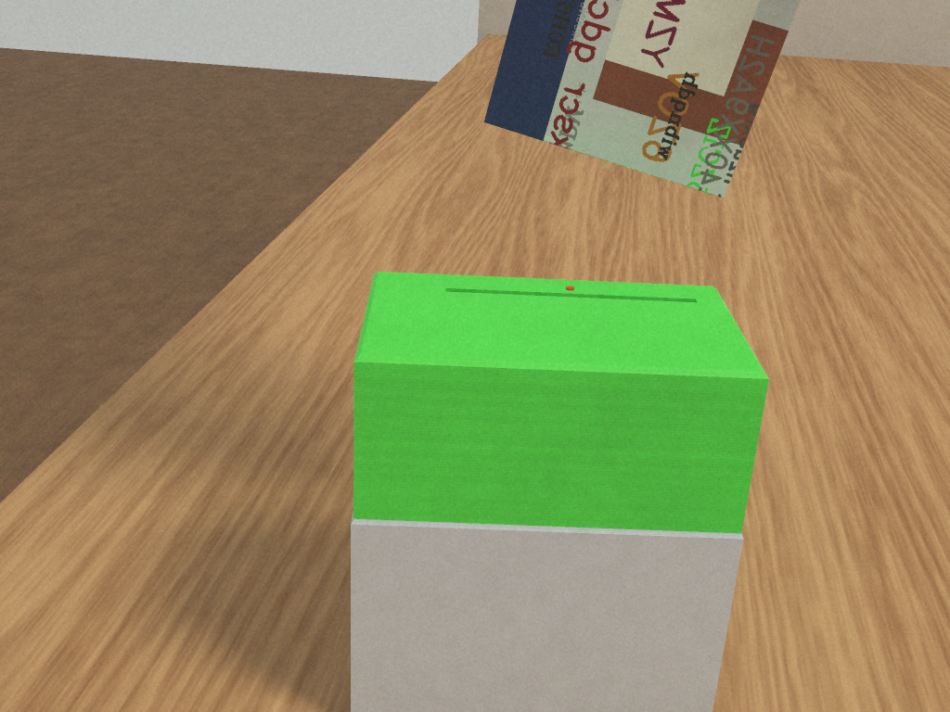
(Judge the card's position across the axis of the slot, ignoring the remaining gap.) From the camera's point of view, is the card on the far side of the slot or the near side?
The far side

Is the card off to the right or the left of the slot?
It's off to the right.

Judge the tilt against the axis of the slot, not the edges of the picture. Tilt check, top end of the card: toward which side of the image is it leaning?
Right

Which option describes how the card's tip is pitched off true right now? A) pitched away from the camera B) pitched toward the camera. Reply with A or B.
A
